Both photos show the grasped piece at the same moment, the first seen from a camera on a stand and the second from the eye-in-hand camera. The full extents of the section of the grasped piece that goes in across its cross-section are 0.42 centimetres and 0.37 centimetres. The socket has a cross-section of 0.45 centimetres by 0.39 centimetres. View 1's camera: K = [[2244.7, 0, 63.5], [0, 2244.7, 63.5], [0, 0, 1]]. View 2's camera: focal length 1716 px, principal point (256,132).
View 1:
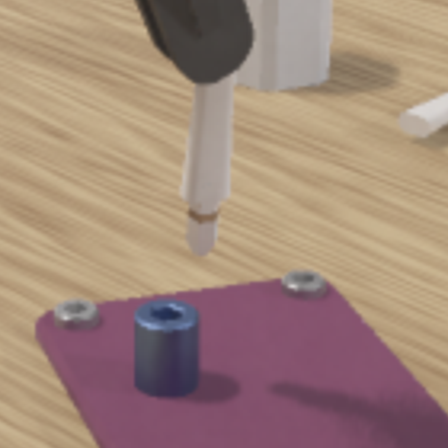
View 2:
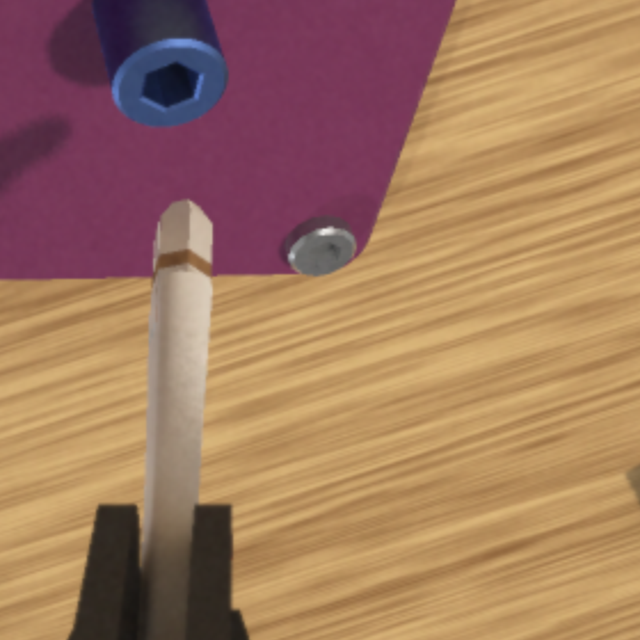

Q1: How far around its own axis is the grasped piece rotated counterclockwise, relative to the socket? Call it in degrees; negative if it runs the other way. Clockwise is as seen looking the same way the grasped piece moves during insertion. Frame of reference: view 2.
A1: -2
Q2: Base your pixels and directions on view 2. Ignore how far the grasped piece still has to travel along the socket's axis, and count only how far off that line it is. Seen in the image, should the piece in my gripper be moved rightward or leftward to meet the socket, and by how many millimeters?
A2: Rightward, 1.4 mm
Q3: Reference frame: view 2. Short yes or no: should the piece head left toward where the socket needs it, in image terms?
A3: No
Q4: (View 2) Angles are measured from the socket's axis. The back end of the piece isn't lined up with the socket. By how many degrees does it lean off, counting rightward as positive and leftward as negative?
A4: -12°
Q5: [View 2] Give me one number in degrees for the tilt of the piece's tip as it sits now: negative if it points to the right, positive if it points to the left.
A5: -12°
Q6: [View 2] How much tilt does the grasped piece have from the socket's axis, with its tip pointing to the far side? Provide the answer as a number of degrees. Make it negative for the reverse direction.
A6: 6
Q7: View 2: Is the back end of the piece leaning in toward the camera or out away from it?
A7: toward
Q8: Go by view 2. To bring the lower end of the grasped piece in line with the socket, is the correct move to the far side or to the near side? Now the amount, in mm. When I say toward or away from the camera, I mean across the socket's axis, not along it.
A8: 4.4 mm to the near side
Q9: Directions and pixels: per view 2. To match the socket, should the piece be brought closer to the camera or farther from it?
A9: Closer
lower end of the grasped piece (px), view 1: (200,251)
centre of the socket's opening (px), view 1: (166,312)
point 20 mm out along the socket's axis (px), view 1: (168,171)
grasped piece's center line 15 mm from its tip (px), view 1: (208,157)
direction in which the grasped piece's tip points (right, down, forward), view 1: [-0.03, 0.84, 0.55]
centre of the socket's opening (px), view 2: (171,87)
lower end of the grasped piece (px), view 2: (184,210)
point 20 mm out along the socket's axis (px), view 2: (228,292)
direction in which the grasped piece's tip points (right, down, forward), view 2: [0.00, -0.65, 0.76]
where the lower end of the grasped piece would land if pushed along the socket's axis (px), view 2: (164,133)
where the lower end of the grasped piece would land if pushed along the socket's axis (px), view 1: (199,307)
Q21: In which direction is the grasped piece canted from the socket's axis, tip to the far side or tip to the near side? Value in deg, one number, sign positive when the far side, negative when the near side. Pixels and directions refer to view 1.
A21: 13
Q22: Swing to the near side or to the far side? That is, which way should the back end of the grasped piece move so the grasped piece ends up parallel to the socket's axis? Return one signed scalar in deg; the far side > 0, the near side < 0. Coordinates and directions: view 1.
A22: 13
